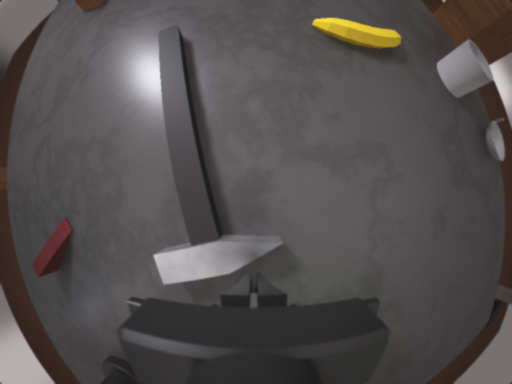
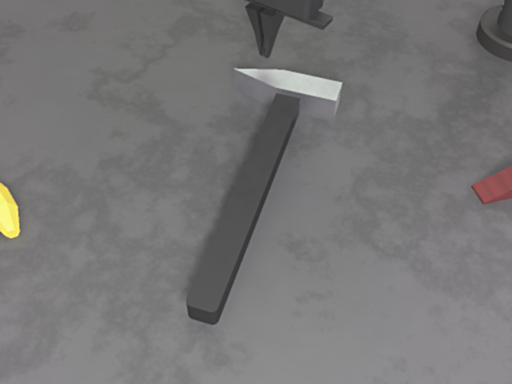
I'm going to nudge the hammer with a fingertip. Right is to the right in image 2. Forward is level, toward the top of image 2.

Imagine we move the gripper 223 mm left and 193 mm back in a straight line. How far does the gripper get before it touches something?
All the way
